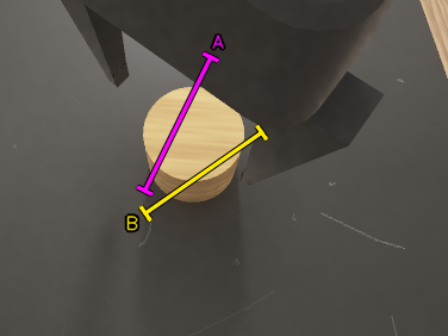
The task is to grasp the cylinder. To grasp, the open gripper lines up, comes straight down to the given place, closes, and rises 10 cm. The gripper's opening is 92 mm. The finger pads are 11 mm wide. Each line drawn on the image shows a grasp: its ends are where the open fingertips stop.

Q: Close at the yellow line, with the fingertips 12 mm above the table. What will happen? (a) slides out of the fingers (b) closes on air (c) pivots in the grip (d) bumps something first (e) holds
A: e
